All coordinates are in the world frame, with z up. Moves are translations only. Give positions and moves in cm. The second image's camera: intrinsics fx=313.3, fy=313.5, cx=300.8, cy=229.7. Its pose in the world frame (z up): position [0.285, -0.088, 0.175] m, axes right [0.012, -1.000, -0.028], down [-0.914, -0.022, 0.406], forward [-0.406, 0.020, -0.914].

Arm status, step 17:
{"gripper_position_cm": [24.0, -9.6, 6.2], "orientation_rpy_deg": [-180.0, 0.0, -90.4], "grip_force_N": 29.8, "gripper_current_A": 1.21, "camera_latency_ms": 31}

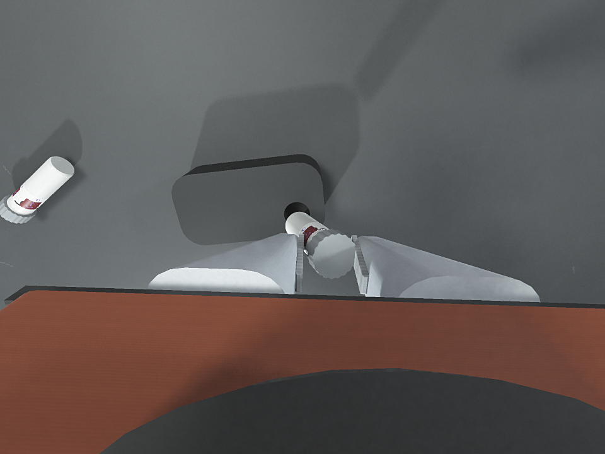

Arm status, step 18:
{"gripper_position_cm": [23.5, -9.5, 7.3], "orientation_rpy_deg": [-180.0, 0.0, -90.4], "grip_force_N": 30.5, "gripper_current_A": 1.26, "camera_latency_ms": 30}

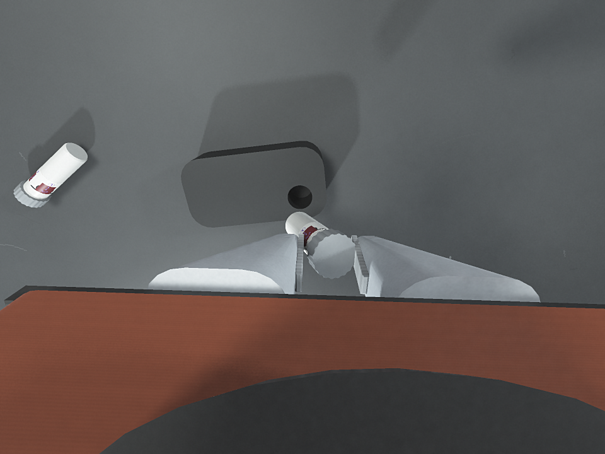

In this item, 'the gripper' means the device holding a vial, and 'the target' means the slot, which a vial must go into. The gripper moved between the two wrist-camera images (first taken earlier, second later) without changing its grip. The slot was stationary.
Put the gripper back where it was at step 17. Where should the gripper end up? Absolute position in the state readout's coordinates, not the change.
[24.0, -9.6, 6.2]
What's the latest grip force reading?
30.5 N
